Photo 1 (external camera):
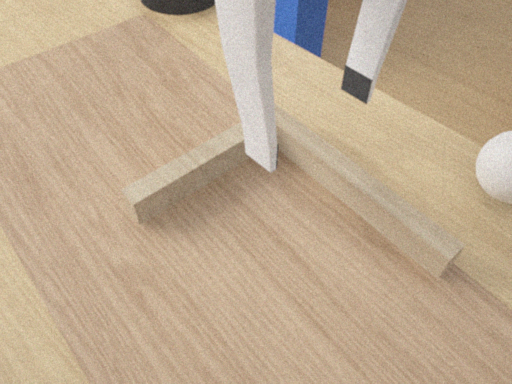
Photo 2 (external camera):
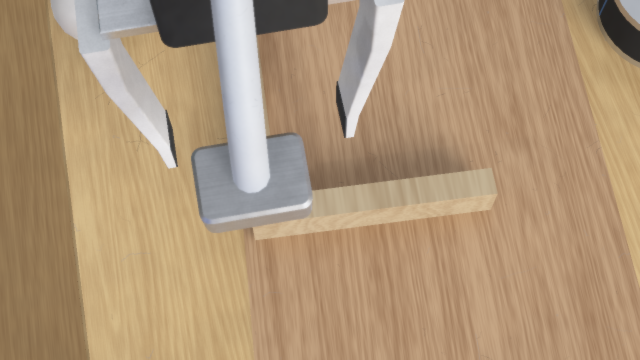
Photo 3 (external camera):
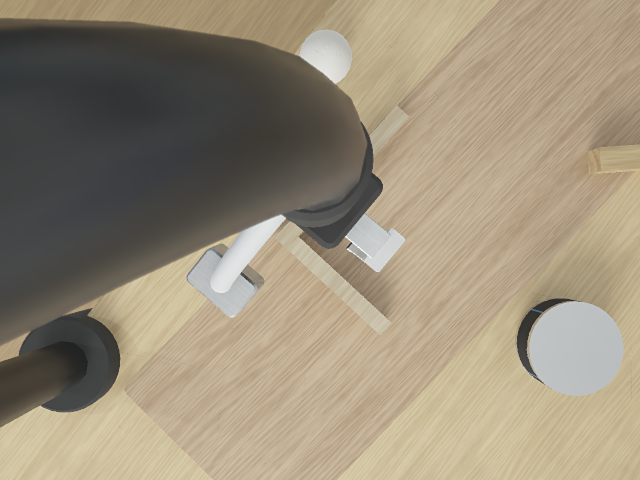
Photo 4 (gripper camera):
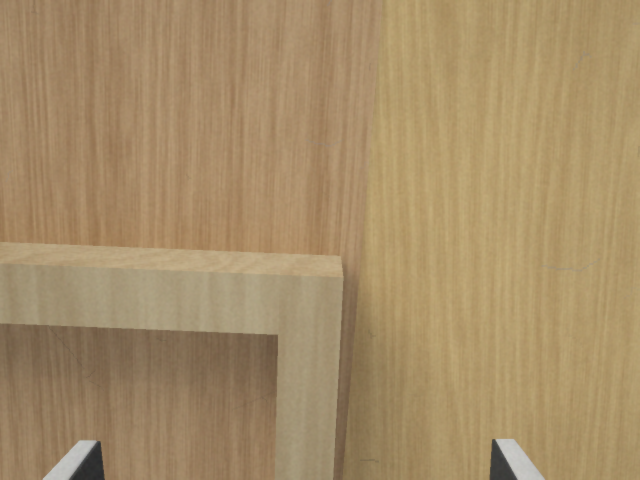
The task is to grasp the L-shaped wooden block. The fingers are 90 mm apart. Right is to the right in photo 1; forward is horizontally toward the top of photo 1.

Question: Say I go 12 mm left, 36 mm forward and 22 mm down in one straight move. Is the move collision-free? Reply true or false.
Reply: false
